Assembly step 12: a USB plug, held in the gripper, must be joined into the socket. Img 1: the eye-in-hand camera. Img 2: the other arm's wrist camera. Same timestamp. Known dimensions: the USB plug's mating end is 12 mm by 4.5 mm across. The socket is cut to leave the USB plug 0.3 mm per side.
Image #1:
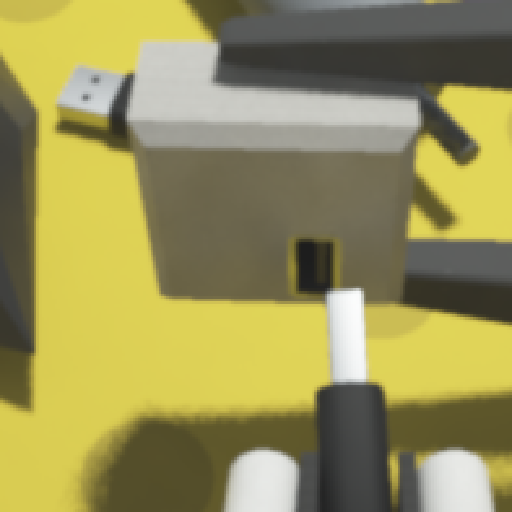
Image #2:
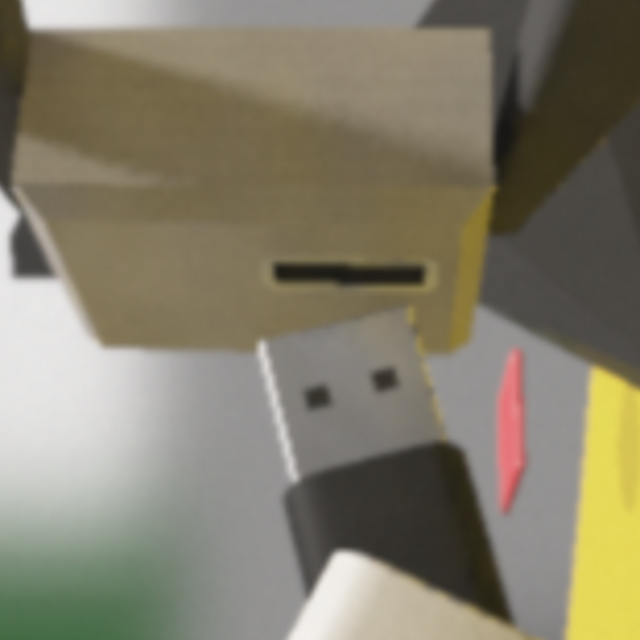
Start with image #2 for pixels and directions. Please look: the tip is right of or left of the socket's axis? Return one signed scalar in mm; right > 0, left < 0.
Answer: -1.0

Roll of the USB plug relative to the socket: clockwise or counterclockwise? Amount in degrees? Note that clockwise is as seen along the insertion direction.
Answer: Counterclockwise, 2°

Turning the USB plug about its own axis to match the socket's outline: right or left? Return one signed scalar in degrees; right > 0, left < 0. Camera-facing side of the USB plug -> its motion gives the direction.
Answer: 2

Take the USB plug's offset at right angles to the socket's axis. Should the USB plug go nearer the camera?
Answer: No

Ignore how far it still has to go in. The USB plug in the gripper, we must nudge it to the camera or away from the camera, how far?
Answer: Away from the camera, 3.9 mm.

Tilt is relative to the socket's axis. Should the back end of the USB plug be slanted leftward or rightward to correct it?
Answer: It should be slanted leftward.

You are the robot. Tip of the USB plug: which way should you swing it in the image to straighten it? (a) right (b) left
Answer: a

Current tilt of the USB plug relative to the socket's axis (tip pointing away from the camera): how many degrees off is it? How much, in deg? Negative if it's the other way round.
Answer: 5
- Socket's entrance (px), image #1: (314, 267)
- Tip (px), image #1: (344, 305)
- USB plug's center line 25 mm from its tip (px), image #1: (355, 494)
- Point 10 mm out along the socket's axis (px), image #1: (313, 330)
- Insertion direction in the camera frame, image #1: [0.00, -0.70, 0.72]
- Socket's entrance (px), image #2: (349, 274)
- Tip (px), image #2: (335, 333)
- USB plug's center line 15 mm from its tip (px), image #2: (383, 510)
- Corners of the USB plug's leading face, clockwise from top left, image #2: (258, 341), (408, 302), (409, 325), (263, 363)
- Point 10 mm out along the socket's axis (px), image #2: (346, 391)
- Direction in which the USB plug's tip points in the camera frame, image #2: [-0.21, -0.86, 0.47]
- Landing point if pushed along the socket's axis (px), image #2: (337, 255)
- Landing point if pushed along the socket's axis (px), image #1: (344, 264)

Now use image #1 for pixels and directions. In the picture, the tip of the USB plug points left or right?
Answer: left

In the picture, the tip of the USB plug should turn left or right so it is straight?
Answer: right

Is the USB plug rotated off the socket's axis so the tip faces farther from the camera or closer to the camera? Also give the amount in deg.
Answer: Closer, 16°

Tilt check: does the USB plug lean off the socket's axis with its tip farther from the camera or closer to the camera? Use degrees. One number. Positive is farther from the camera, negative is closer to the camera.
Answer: -16
